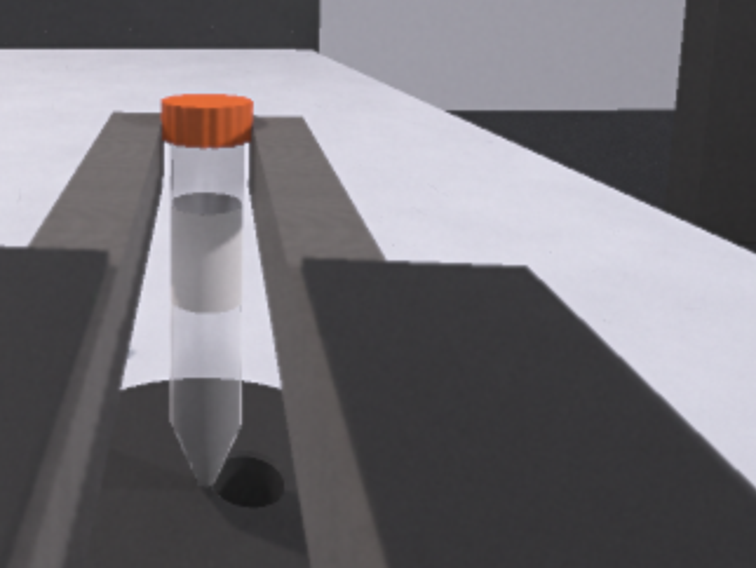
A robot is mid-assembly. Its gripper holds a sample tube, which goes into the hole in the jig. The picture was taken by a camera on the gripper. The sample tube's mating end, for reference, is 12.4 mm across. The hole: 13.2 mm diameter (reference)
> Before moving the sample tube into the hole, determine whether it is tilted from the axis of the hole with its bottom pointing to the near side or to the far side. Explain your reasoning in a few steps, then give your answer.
Bottom at [205, 480]
50 mm back along its center line: [206, 203]
If it were straight, that would be at [211, 207]
The difference has a component of 3.4 px to the far side
At about 1.98 px/mm, that's 3.4 / 1.98 = 1.7 mm
Its back end leans asin(1.7 / 50) = 2° that way, so its bottom points to the near side
Final answer: near side

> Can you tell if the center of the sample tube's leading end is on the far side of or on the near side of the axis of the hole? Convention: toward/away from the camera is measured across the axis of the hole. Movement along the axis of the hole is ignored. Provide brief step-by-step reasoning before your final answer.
Bottom at [205, 480], hole at [247, 477]
Gap along the axis ≈ 1.3 mm
Pushed straight in, it lands at [205, 487]
Its miss has a component of 13.3 px to the near side
Scale that way ≈ 3.96 px/mm
Offset = 13.3 / 3.96 = 3.4 mm
Final answer: near side
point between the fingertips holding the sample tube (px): [206, 147]
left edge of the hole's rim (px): [211, 474]
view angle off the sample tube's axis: 54 deg
